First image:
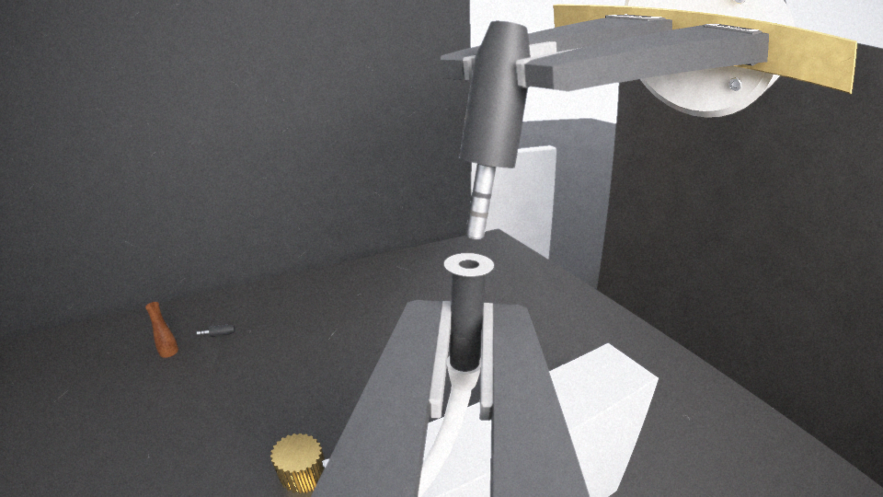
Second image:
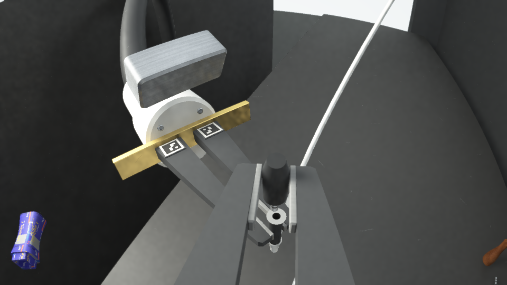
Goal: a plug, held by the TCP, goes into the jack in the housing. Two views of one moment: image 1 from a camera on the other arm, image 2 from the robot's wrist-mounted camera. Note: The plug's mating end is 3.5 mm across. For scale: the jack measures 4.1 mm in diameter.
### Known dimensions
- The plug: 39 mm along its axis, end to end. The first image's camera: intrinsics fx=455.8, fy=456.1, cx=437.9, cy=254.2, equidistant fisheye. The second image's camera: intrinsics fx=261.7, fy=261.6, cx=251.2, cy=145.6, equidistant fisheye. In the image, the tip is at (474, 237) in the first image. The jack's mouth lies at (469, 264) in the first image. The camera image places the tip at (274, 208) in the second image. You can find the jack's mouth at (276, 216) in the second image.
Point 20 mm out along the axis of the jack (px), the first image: (472, 162)
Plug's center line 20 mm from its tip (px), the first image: (492, 129)
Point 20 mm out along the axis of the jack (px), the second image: (278, 190)
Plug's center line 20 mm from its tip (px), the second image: (275, 187)
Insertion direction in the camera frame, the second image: [0.04, 0.75, 0.66]
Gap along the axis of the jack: 6.0 mm
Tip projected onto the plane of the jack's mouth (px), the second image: (274, 215)
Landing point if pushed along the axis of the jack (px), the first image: (473, 266)

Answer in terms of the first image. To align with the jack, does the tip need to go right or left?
Left

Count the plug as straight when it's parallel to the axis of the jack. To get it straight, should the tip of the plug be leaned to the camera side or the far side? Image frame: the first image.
Lean it 7.7° to the far side.

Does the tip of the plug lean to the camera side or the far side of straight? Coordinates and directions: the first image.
It leans to the camera side, by 7.7°.

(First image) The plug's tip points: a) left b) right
a

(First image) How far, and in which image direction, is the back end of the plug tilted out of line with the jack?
7.3° to the right

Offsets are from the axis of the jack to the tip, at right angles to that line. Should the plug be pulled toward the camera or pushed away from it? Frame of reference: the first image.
pushed

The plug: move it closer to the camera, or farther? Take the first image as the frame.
Farther

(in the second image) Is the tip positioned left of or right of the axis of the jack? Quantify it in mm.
1.1 mm left
